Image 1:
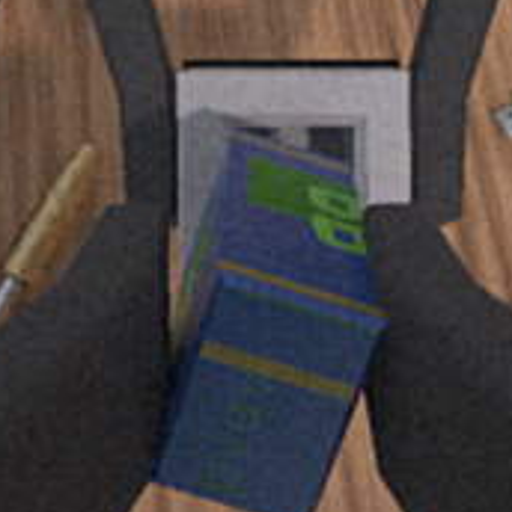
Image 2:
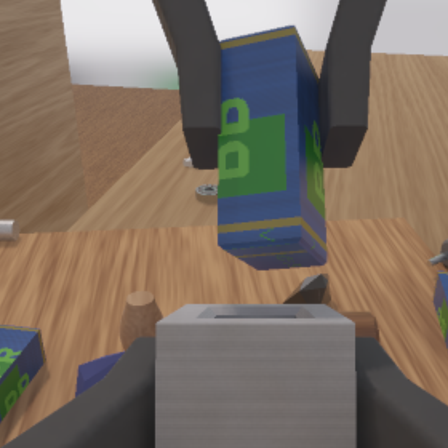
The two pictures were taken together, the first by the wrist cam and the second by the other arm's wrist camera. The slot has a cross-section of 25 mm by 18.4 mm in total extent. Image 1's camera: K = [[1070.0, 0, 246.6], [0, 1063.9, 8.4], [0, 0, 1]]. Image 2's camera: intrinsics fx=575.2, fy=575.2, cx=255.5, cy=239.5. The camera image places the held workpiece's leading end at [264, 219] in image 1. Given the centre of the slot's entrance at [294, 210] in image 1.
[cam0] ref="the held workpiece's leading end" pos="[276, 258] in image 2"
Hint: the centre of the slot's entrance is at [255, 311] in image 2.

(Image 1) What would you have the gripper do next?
Tilt the held workpiece's tail end 13° up in the image, pivoting on its leading end. Twist it 19° counterclockwise, as seen from its tail end. Shift the held workpiece 4.4 mm right. Then slide it straight in.
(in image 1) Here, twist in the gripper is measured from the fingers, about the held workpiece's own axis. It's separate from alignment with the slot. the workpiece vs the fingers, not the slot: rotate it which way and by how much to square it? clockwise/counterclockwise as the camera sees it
counterclockwise, 19°
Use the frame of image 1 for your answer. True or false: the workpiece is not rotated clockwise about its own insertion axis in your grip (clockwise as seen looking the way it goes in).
False
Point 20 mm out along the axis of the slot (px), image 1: [296, 234]
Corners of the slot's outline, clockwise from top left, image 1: [232, 127], [354, 127], [356, 293], [233, 293]
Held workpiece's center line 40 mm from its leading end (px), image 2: [273, 88]
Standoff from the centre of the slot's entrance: 11.3 mm
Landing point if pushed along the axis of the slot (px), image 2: [276, 311]
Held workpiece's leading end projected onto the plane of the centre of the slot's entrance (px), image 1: [265, 207]
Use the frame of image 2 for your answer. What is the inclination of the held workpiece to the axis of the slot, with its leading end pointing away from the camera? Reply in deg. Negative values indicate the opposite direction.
-13
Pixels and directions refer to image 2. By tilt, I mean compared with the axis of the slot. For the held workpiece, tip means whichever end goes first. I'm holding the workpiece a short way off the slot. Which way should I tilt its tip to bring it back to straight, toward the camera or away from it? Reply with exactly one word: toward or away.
away
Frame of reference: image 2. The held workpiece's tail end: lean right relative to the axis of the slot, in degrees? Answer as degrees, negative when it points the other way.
-1
